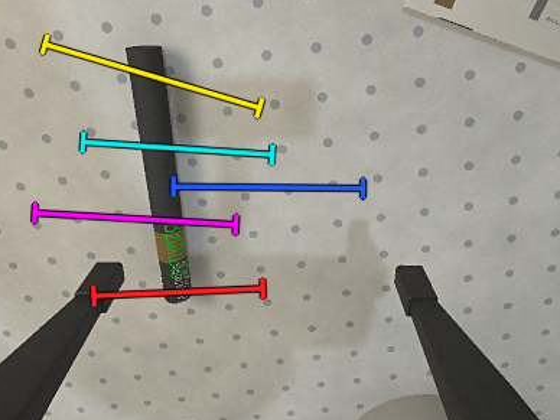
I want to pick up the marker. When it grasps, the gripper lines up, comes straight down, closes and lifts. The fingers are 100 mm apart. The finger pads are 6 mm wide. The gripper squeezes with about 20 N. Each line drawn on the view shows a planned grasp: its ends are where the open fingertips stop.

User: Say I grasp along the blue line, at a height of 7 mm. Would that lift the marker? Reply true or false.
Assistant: false
